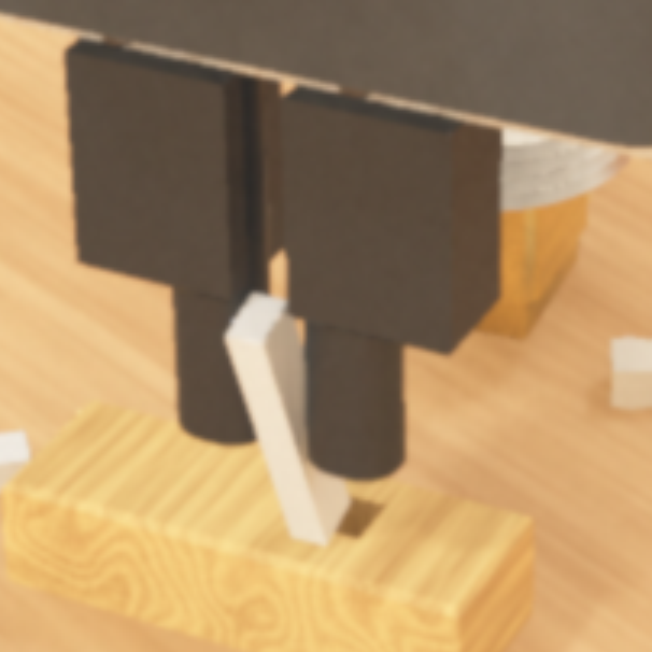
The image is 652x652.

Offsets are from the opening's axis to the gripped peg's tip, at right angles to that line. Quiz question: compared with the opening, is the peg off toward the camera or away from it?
Toward it
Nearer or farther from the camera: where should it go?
farther
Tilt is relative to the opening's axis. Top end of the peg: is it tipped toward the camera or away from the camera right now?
toward
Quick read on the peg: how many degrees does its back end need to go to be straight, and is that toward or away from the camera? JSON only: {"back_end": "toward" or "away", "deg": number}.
{"back_end": "away", "deg": 15}
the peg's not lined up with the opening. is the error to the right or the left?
to the left
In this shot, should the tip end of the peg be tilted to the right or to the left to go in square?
It should be tilted to the left.
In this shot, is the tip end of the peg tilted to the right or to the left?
It's tilted to the right.
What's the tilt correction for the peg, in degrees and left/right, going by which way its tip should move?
11° left
